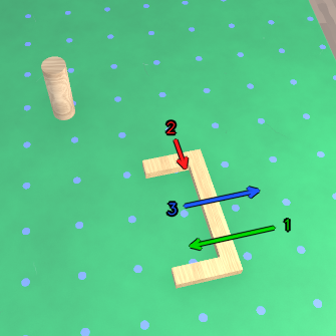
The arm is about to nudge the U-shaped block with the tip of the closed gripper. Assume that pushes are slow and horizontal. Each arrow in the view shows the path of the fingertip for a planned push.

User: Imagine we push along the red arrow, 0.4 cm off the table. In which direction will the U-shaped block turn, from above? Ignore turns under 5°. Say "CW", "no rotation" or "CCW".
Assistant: no rotation
